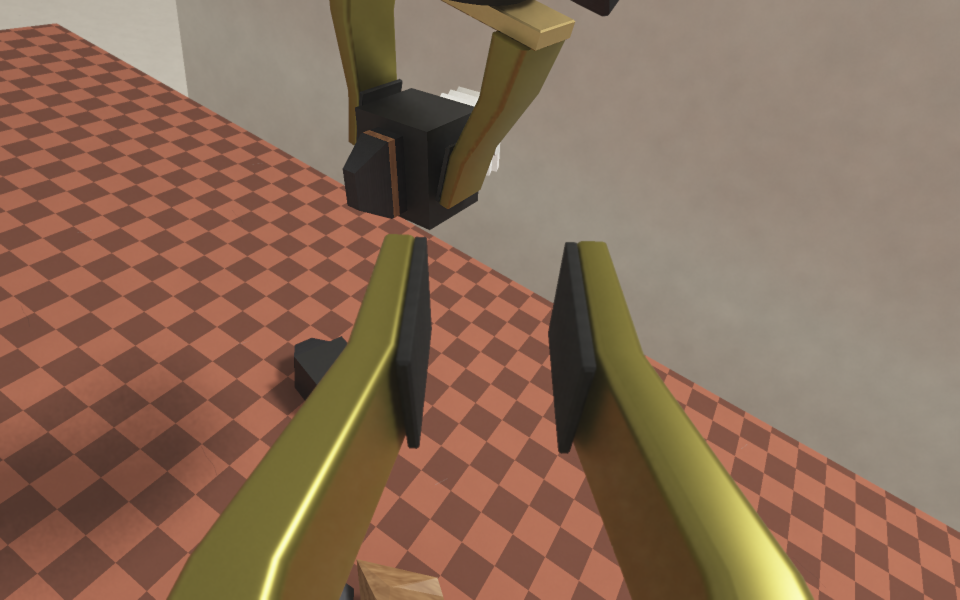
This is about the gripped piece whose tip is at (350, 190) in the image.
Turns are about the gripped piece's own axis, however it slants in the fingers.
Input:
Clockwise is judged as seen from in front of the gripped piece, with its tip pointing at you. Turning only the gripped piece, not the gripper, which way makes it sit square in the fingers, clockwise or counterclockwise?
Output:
clockwise
